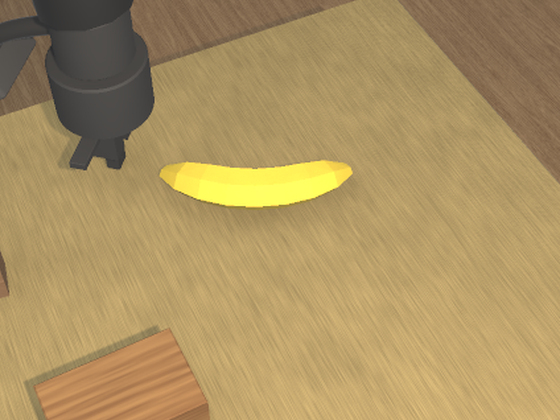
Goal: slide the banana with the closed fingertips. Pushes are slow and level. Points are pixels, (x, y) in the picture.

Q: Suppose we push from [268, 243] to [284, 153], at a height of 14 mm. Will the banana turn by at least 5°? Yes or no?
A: Yes
